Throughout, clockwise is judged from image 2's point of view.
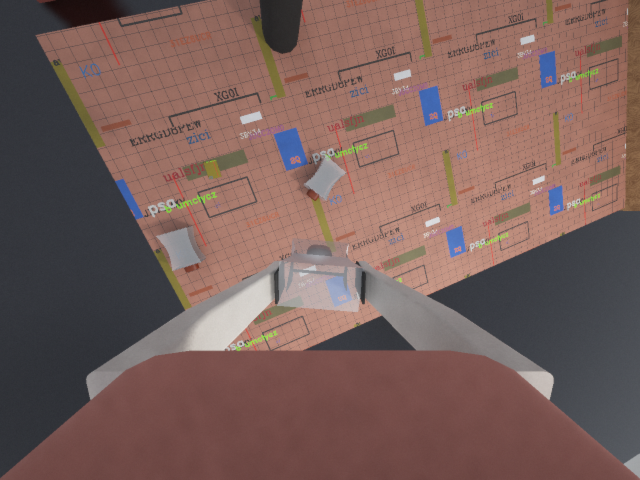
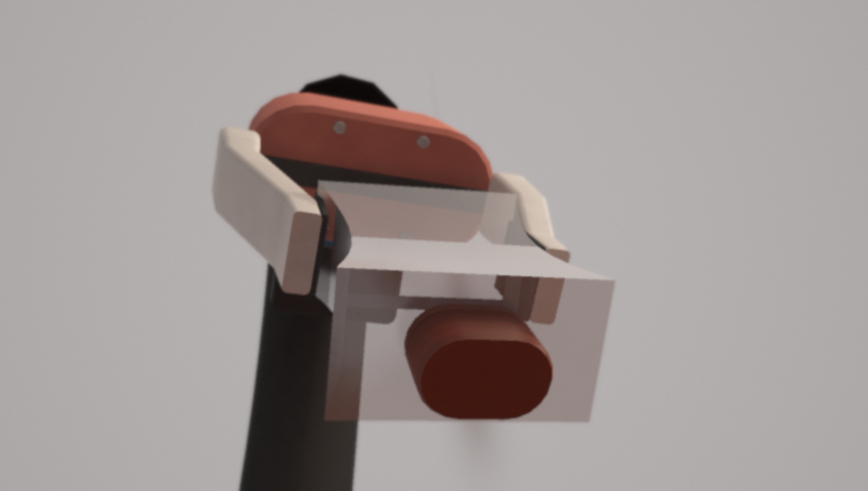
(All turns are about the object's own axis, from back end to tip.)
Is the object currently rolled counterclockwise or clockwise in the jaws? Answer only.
Counterclockwise

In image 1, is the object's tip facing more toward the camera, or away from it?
Away
